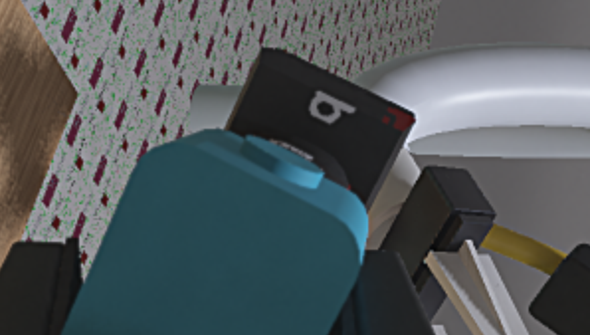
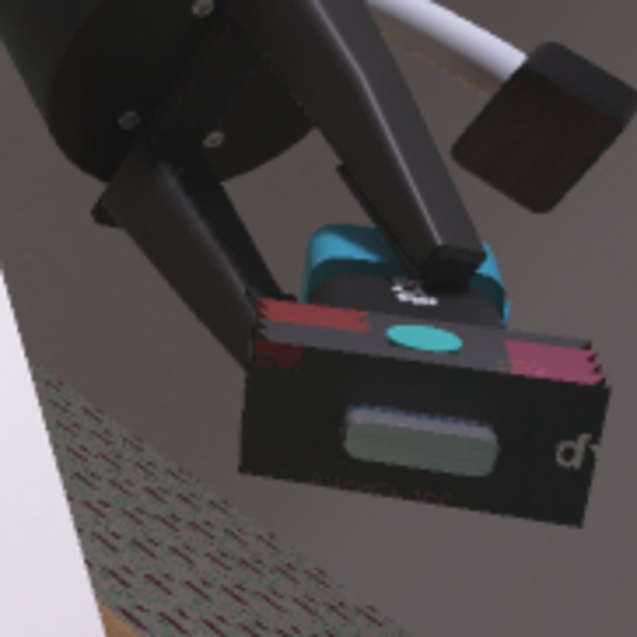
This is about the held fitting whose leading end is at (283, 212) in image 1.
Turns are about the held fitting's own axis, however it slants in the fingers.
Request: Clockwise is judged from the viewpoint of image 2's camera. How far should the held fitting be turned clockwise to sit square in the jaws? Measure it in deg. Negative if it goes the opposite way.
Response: 23
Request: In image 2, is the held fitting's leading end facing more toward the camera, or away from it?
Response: toward
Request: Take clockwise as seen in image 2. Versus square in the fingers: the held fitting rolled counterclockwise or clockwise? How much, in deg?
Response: counterclockwise, 23 deg
